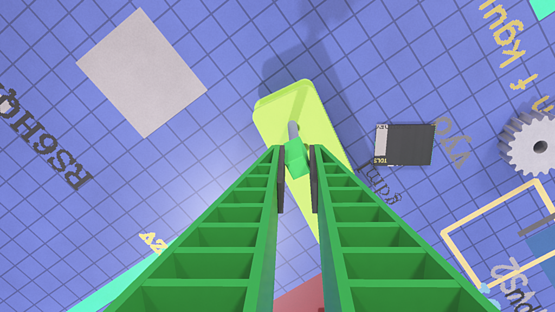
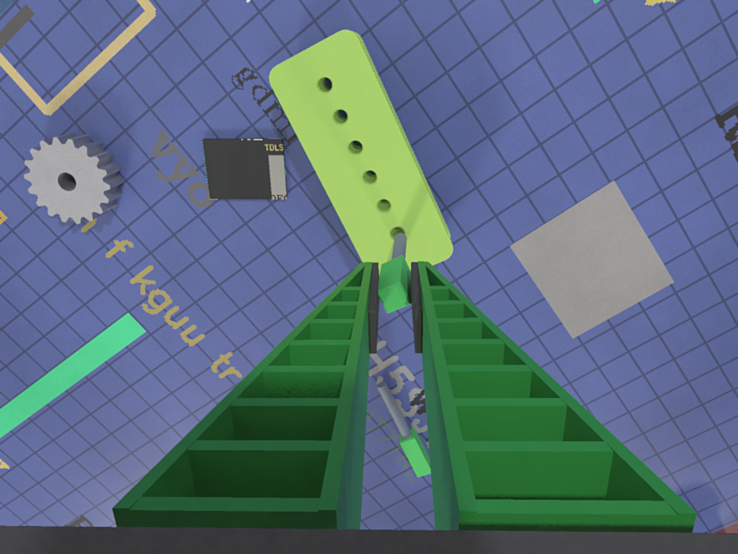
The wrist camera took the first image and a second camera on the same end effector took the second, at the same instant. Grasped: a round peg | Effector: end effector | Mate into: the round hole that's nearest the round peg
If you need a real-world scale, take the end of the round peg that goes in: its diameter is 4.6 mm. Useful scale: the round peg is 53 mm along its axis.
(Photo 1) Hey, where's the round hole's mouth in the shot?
(294, 128)

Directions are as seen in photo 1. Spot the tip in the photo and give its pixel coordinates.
(292, 124)

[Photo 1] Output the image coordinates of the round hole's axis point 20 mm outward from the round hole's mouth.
(295, 142)

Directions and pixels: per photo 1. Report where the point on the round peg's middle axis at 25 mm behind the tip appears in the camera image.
(294, 142)

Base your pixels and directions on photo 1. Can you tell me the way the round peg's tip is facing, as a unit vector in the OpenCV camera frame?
[-0.01, -0.38, 0.93]

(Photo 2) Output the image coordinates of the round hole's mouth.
(397, 233)

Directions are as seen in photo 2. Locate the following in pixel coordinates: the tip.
(400, 238)

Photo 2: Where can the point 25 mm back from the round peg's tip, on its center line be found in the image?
(397, 263)

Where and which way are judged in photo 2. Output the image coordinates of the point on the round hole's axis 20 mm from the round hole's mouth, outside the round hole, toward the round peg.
(396, 252)

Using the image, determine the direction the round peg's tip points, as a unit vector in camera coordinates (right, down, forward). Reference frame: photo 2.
[0.09, -0.38, 0.92]

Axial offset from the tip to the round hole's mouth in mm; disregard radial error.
0.2 mm

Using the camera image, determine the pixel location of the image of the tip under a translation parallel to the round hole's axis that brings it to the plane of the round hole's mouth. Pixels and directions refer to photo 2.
(400, 238)

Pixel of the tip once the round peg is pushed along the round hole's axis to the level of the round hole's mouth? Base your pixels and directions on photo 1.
(292, 124)

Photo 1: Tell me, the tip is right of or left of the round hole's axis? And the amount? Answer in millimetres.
1.1 mm left

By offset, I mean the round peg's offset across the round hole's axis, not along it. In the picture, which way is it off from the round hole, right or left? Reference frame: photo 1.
left

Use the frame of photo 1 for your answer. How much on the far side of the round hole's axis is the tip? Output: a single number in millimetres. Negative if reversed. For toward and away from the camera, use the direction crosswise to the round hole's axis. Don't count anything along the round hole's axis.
-2.0

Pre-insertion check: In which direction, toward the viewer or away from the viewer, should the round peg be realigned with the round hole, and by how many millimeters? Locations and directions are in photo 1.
Away from the viewer, 2.0 mm

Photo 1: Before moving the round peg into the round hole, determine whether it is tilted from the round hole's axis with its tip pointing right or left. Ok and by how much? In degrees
1 deg left

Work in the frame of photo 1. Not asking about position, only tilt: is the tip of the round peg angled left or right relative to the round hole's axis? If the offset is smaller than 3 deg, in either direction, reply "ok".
ok
